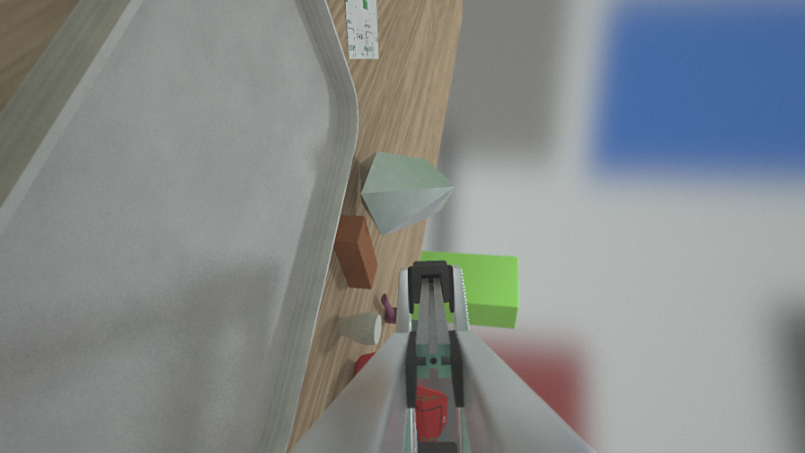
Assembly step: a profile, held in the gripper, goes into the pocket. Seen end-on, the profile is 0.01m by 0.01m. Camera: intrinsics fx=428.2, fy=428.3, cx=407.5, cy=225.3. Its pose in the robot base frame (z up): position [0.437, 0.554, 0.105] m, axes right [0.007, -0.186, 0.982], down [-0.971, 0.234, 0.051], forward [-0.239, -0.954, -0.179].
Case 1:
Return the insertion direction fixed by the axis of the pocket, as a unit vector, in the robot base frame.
[-0.20, -0.97, -0.13]

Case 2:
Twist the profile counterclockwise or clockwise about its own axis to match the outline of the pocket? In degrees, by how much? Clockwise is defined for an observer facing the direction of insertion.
0°

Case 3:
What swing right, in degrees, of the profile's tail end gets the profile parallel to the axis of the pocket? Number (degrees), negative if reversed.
0

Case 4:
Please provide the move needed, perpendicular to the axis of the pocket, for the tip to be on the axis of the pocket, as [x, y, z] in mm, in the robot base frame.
[0.1, 0.0, -0.3]
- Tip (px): (431, 286)
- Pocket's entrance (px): (430, 284)
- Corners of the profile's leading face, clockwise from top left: (422, 278), (439, 277), (440, 295), (422, 295)
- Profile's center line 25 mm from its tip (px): (431, 295)
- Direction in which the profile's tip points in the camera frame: [0.05, -0.03, 1.00]

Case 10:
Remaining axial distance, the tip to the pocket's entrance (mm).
Unclear from nearly end-on: about 0 to 23 mm. A look from the side would settle it.
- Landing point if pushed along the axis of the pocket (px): (431, 284)
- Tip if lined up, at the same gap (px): (430, 286)
